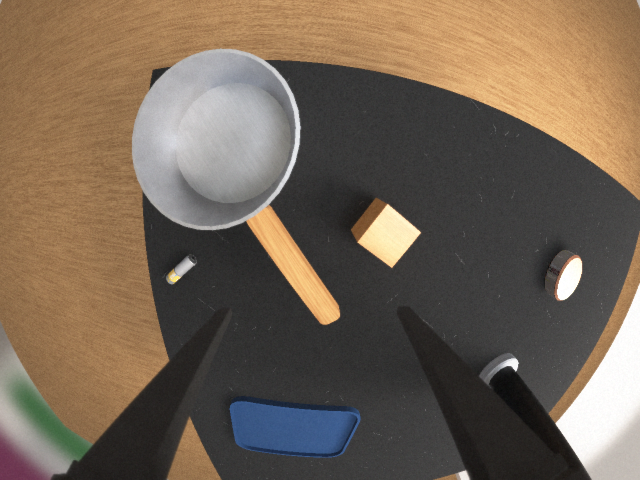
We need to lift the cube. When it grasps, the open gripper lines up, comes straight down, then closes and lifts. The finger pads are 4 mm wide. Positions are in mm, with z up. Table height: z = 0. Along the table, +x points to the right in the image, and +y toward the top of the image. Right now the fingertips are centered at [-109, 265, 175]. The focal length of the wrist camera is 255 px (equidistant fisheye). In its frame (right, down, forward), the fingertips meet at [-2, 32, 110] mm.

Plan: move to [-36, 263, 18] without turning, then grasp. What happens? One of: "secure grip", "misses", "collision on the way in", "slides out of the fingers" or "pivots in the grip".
secure grip

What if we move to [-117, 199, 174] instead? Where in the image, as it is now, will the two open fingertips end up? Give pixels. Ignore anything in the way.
[240, 397] and [366, 398]

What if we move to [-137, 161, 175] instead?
[224, 425] and [331, 431]

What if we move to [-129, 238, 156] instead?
[217, 329] and [348, 332]

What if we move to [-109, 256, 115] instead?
[258, 273] and [370, 273]
